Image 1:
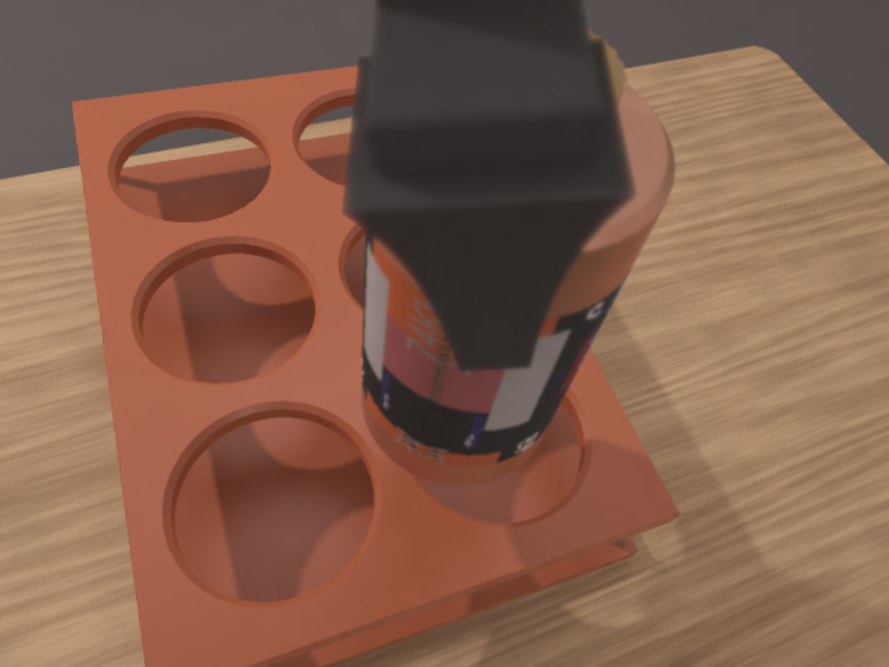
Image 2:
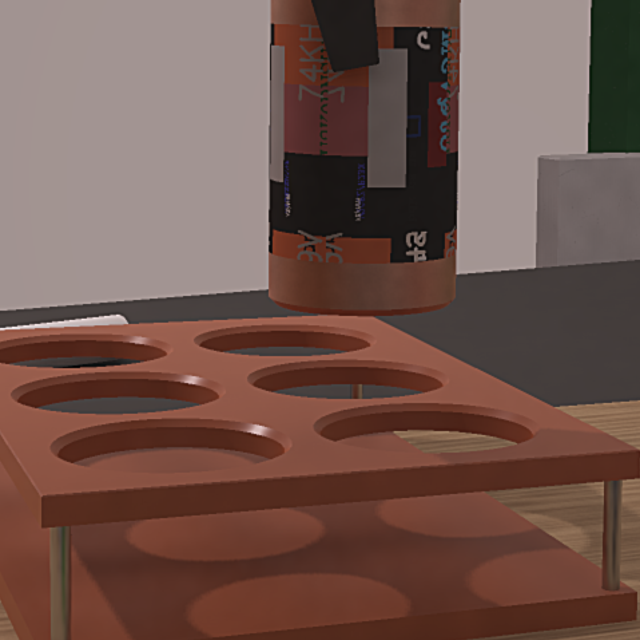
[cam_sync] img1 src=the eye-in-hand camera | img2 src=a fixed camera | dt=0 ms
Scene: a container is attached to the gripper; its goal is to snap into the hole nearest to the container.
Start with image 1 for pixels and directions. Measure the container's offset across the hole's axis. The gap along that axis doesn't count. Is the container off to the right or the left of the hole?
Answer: It's off to the left.
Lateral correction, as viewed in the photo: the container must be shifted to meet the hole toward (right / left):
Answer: Right
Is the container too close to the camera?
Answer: Yes.
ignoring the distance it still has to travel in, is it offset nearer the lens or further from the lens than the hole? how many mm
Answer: nearer the lens, 14 mm
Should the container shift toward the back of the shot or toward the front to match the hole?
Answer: Toward the back
